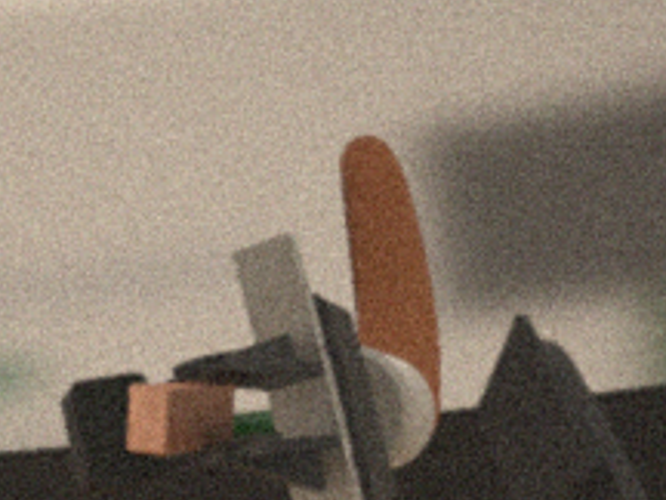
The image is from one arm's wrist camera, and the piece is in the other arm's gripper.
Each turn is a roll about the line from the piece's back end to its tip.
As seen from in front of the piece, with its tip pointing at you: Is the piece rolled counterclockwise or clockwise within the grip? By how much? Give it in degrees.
Clockwise, 20°
